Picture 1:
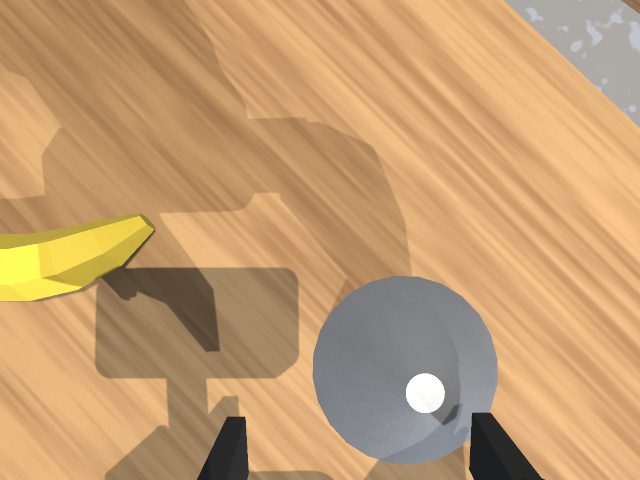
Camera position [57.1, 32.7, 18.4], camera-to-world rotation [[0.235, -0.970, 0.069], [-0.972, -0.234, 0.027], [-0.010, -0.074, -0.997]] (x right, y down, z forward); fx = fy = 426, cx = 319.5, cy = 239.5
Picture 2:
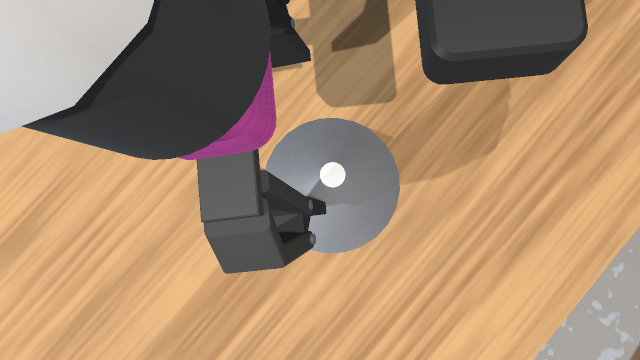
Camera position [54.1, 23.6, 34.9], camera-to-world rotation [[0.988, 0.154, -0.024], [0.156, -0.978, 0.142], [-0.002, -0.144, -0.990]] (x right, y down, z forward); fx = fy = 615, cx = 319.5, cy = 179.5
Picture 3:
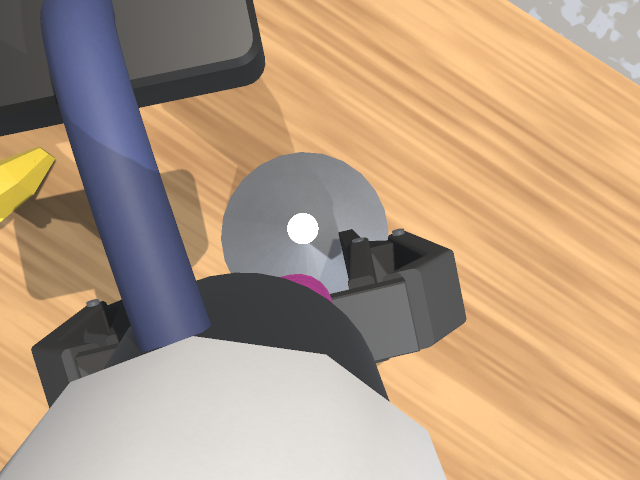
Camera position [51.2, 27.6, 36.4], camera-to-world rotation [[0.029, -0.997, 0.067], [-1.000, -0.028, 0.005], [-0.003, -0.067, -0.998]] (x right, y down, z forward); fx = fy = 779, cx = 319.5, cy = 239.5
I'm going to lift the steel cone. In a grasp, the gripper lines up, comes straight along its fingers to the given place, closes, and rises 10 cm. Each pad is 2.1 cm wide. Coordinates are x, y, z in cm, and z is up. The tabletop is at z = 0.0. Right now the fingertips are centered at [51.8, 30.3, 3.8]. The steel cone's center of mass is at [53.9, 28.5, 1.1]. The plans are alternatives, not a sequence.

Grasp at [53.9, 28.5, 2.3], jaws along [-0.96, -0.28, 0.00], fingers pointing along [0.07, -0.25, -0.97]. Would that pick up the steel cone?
No

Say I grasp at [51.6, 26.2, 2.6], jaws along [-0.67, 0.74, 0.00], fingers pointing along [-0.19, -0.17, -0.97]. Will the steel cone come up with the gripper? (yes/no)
no

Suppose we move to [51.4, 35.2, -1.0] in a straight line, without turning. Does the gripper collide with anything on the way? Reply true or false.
true
